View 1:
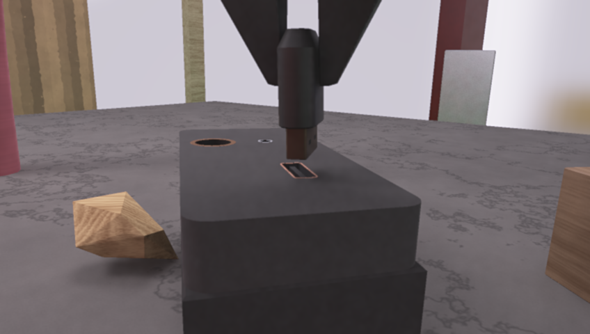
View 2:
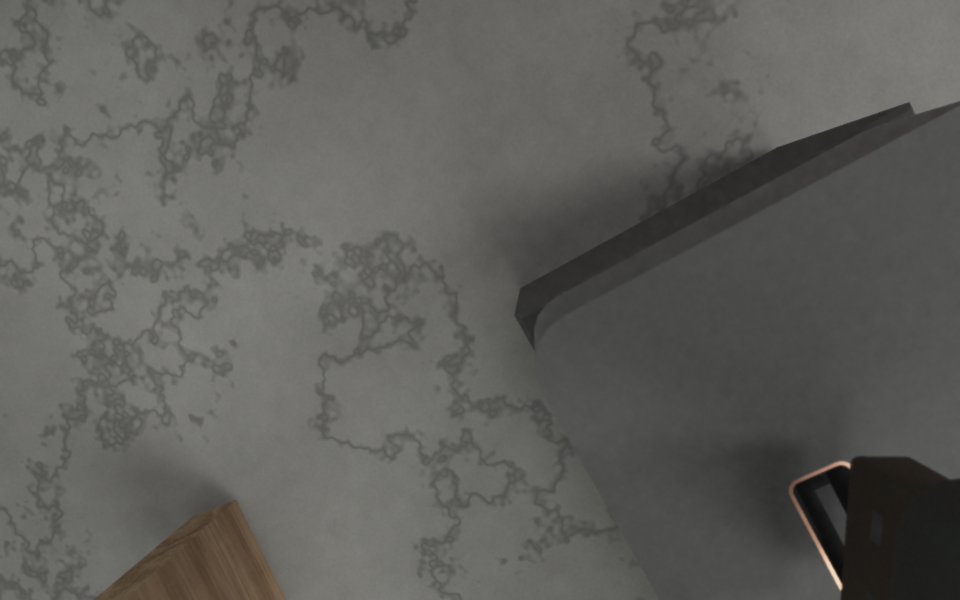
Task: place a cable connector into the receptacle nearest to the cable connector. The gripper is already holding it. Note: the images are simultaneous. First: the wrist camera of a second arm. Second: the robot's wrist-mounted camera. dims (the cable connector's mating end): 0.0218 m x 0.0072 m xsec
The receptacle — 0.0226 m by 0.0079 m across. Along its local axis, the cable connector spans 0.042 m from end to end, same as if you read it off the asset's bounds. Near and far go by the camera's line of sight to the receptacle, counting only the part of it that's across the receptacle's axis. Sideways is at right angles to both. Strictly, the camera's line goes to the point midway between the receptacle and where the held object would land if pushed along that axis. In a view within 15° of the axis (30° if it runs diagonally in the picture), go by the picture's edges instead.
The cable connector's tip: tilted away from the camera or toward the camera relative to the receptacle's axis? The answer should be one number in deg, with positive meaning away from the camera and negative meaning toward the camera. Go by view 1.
+0.5

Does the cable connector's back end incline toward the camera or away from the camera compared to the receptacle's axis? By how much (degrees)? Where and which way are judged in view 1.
toward, 0.5°

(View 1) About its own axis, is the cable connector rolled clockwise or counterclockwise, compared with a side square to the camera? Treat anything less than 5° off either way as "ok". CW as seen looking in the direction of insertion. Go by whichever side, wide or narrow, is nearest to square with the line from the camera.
clockwise

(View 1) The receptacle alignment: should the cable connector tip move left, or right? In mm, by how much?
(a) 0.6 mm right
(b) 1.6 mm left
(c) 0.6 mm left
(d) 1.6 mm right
b

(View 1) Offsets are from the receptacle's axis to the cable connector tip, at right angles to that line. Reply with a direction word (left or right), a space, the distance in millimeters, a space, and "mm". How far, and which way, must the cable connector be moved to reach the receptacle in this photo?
left 1.6 mm

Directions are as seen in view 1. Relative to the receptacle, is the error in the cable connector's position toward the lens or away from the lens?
Toward the lens

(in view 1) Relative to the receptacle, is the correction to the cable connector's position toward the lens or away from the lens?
Away from the lens

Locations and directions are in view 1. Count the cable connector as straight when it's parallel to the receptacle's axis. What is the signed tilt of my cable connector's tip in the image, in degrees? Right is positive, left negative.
2.0°

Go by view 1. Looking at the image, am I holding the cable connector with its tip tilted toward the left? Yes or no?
No

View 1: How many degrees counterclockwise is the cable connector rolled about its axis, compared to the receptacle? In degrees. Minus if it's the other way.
-28.4

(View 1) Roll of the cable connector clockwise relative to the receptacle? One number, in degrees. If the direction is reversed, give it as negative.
+28.4

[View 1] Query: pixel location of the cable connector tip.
(302, 153)

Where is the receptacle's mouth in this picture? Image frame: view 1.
(297, 169)

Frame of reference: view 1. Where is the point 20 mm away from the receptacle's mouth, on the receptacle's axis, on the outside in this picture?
(299, 117)

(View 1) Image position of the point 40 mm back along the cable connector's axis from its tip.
(301, 36)

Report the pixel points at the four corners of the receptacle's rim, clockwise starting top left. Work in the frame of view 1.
(280, 163), (299, 162), (317, 177), (295, 178)

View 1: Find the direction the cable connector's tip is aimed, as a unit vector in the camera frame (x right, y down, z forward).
[0.01, 0.97, 0.25]

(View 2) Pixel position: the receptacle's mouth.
(854, 543)

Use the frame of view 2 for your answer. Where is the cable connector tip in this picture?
(874, 542)

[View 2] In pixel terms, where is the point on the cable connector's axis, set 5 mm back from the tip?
(907, 569)

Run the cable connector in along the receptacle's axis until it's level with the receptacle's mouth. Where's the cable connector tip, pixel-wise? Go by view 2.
(835, 506)

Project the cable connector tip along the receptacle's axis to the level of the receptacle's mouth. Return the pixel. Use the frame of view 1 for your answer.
(302, 173)
